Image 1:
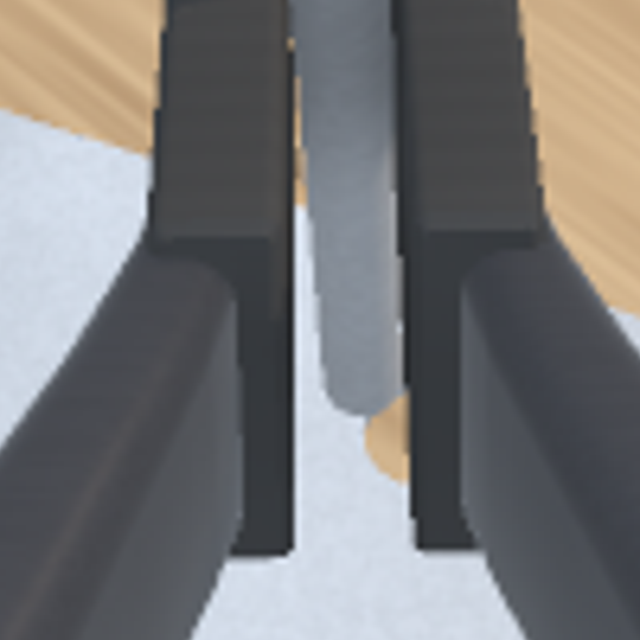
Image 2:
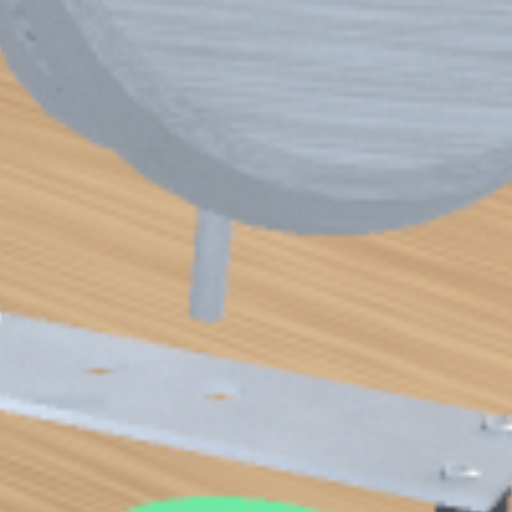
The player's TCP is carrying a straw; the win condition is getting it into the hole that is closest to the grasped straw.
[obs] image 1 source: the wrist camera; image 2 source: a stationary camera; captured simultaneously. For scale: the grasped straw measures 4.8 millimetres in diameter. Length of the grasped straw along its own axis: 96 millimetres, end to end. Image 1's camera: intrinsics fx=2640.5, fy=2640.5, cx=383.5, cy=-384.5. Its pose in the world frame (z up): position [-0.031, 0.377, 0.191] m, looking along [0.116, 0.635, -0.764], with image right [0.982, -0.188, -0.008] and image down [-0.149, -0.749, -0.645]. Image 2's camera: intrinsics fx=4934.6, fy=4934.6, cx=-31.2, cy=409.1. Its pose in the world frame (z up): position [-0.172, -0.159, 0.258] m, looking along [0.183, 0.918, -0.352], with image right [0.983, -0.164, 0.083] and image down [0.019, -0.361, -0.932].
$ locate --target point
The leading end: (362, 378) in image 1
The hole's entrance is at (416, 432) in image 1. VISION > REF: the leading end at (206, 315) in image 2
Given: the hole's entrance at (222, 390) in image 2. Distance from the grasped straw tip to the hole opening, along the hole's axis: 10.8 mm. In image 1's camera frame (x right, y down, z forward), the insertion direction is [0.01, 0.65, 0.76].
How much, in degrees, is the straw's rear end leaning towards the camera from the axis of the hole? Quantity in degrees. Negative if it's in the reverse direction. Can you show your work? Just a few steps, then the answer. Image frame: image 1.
If it were straight, the straw would be seen about 24° from end-on
It's seen about 24° from end-on
Its rear end leans 24 - 24 = 0°
Answer: 0

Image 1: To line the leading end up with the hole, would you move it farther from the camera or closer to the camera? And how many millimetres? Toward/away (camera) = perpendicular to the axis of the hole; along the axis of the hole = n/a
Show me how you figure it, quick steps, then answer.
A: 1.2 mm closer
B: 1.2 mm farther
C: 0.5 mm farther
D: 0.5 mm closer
Image 1: leading end at (362, 378), hole at (416, 432)
Image 2: leading end at (206, 315), hole at (222, 390)
Let g be the gap along the axis, d the offset away from image 1's camera, and s the offset to the right in image 1
s ≈ -3.3 mm
In image 1 it looks 3.1 mm out along the axis: 0.39 g + 0.92 d + 0.02 s = 3.1
In image 2 it looks 9.7 mm out along the axis: 0.94 g + 0.34 d + 0.03 s = 9.7
Solving: g = 10.8 mm, d = -1.2 mm
Answer: B

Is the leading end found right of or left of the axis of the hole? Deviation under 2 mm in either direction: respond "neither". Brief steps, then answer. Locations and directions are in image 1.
Leading end at (362, 378), hole at (416, 432)
Gap along the axis ≈ 10.8 mm
Pushed straight in, it lands at (365, 451)
Its miss has a component of 51.9 px left
Scale that way ≈ 15.89 px/mm
Offset = 51.9 / 15.89 = 3.3 mm
Answer: left
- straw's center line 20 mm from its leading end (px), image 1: (353, 221)
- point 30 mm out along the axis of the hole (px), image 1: (417, 206)
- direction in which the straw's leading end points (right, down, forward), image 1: [0.02, 0.64, 0.76]
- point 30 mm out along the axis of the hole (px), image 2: (245, 177)
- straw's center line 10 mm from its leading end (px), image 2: (213, 244)
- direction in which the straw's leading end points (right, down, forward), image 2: [-0.07, 0.93, 0.35]
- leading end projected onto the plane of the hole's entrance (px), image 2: (198, 391)
